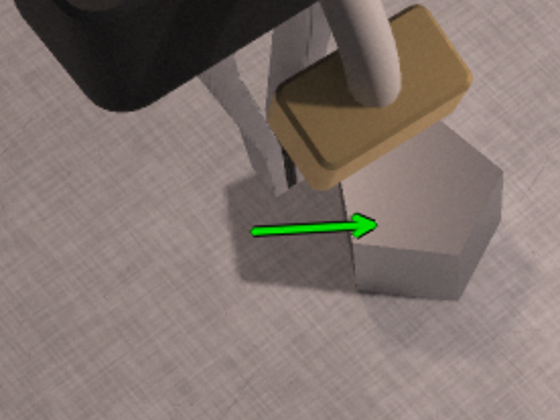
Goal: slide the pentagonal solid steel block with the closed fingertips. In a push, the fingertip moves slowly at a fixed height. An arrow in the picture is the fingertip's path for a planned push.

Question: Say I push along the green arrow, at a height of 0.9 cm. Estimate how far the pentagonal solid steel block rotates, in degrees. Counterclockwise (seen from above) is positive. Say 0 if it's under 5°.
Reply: 0
